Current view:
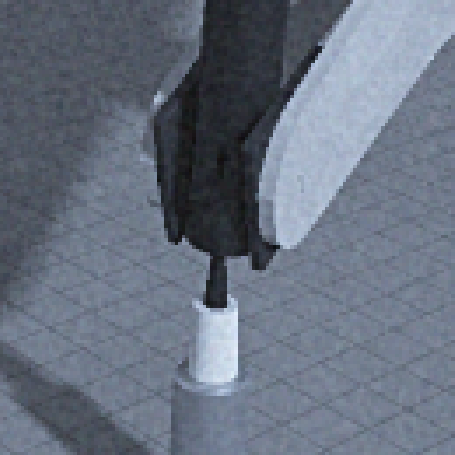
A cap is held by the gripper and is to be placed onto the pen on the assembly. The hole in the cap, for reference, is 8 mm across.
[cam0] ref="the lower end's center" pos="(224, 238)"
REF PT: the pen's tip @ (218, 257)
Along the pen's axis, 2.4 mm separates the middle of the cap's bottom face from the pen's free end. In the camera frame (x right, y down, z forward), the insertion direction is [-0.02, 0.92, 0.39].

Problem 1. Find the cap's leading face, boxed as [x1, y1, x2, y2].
[184, 219, 264, 258]
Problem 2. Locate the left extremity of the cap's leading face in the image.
(184, 234)
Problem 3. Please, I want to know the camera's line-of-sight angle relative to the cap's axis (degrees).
61
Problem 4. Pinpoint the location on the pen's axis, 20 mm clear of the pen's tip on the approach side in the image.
(225, 128)
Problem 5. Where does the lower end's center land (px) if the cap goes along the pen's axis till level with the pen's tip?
(223, 253)
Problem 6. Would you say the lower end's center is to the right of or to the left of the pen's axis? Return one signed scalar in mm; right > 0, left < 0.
0.7
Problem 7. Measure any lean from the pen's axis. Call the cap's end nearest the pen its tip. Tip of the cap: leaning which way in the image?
Left
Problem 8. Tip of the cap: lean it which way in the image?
Right
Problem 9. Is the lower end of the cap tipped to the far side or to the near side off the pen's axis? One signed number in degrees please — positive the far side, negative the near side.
3
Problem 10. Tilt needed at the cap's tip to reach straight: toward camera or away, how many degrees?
Toward, 3°
